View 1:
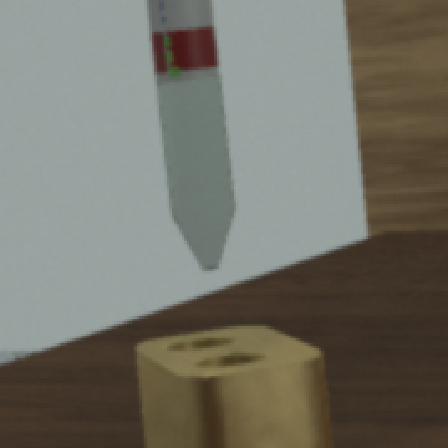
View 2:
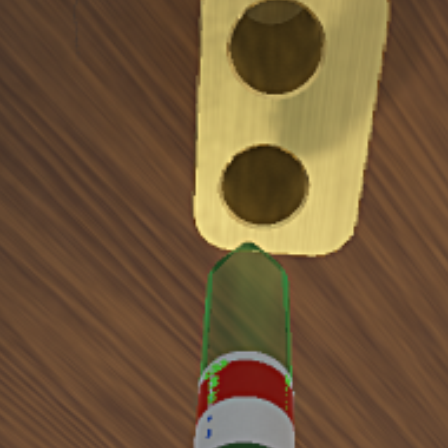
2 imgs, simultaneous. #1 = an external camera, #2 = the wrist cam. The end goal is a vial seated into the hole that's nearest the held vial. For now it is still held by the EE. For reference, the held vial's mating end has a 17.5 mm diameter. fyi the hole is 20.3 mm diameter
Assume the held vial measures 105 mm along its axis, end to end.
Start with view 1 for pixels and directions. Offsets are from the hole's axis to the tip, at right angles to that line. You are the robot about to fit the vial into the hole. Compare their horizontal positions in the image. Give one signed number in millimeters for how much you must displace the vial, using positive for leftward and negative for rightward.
-3 mm
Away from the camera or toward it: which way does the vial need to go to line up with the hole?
away
